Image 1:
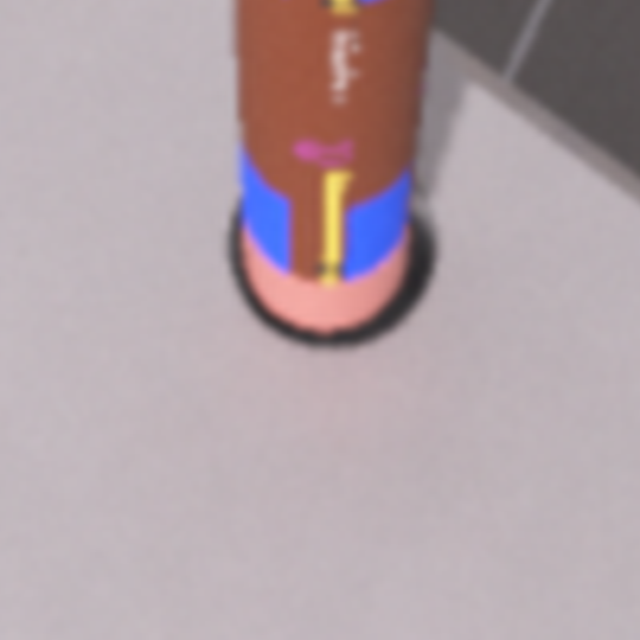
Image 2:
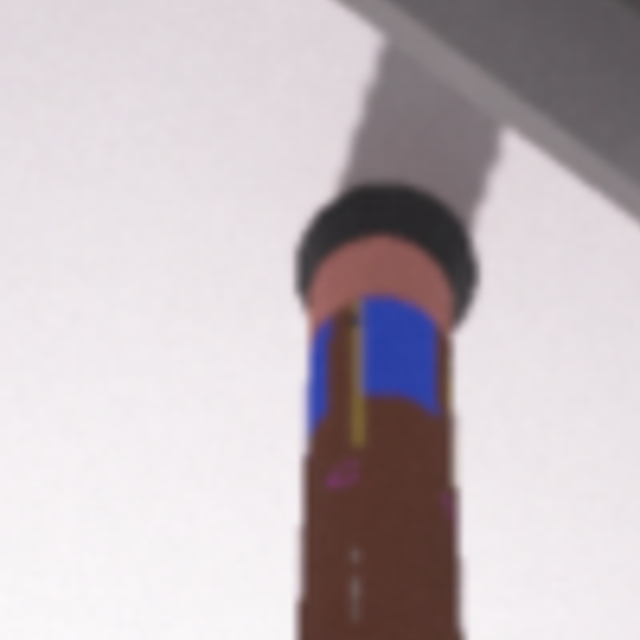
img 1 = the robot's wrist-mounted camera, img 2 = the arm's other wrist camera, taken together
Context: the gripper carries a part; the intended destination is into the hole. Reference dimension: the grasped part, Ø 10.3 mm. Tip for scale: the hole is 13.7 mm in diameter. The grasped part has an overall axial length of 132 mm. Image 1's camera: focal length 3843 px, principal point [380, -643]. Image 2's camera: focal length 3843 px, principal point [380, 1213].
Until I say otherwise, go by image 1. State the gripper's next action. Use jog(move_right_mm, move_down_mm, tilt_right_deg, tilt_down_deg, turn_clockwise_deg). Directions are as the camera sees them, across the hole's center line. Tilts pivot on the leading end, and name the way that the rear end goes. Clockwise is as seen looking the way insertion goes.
jog(0.3, -1.1, -3, 0, 0)
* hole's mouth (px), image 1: [333, 243]
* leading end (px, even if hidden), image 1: [325, 250]
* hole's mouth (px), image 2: [386, 273]
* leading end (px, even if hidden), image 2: [380, 302]
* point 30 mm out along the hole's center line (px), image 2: [364, 431]
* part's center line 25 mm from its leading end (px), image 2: [380, 432]
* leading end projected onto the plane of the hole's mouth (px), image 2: [381, 287]
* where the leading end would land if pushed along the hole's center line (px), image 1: [327, 260]
